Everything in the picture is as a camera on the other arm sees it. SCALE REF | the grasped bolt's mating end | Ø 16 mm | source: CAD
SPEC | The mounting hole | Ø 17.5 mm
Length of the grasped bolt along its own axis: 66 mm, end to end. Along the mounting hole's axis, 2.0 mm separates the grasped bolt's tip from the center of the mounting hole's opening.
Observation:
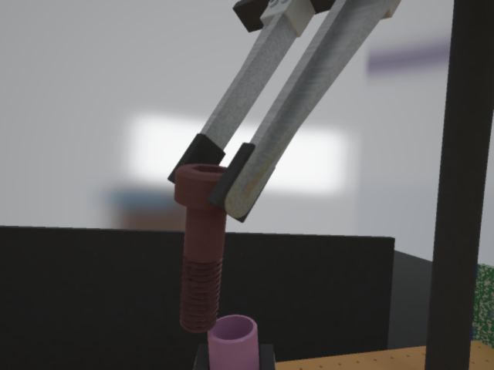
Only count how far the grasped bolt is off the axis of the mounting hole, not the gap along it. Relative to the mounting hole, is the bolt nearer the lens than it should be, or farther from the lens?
Farther
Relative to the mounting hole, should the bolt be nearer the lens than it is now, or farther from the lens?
Nearer
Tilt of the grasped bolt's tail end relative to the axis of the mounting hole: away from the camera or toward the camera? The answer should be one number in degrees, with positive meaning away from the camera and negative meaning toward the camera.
-13
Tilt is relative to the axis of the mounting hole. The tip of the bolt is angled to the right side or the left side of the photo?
It is angled to the left side.
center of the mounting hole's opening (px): [232, 327]
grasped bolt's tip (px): [198, 319]
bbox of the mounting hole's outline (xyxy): [211, 316, 253, 339]
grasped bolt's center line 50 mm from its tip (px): [207, 208]
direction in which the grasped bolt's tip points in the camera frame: [-0.11, 0.97, 0.23]
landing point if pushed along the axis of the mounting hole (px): [198, 324]
